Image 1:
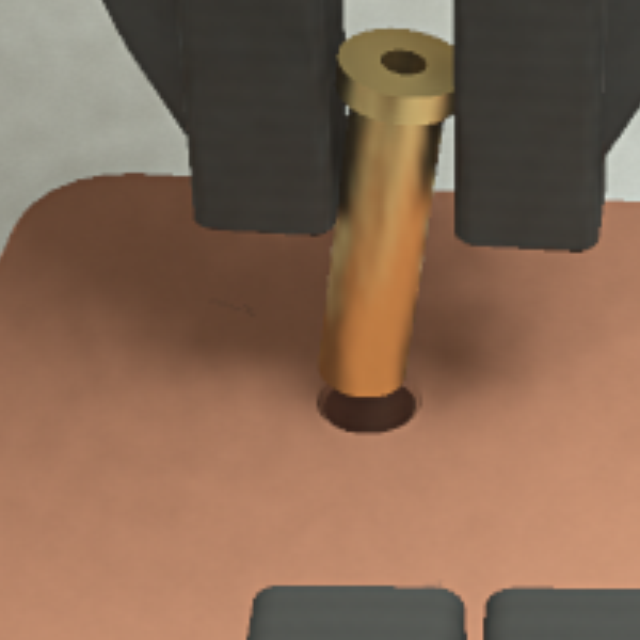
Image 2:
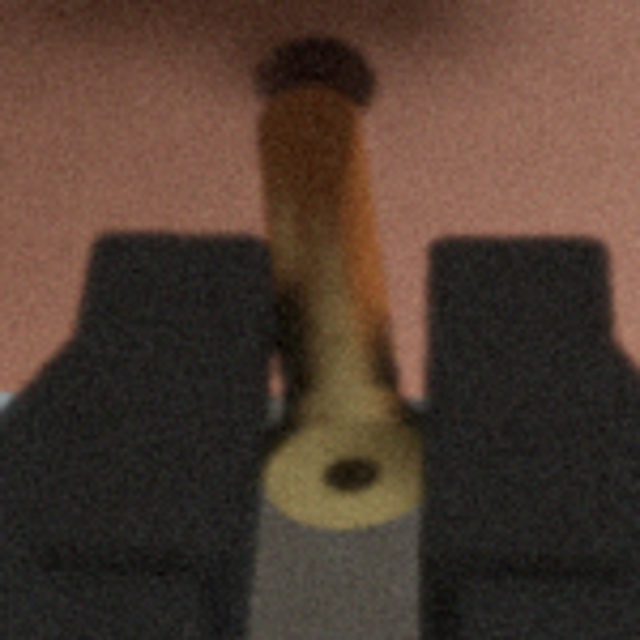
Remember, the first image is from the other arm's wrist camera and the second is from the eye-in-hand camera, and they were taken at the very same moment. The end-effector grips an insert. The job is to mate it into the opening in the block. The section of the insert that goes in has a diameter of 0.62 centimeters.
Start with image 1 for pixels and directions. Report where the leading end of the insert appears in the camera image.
[361, 369]
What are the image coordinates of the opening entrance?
[369, 401]
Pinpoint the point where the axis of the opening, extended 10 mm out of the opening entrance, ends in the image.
[365, 285]
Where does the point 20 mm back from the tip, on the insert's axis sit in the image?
[394, 128]
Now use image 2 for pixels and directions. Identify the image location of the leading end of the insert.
[308, 127]
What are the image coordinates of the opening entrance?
[318, 84]
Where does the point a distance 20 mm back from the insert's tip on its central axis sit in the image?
[342, 396]
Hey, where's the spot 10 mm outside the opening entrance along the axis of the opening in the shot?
[307, 204]
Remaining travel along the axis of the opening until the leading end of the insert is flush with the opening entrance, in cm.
0.32 cm
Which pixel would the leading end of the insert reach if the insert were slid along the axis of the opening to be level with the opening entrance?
[312, 91]
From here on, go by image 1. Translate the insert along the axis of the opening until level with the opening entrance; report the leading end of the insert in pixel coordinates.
[363, 405]
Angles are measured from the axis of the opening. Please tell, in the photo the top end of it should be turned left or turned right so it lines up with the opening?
left
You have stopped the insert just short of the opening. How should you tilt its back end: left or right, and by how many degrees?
Left, 8°
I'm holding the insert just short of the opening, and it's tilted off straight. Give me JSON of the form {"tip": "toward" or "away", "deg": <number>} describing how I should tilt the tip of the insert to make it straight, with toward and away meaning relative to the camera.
{"tip": "toward", "deg": 2}
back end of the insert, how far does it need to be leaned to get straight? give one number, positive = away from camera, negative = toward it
+2°
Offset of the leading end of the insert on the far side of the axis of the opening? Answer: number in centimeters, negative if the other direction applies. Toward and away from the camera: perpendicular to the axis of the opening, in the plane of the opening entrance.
-0.04
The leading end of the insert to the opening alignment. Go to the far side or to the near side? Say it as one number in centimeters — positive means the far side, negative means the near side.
0.04
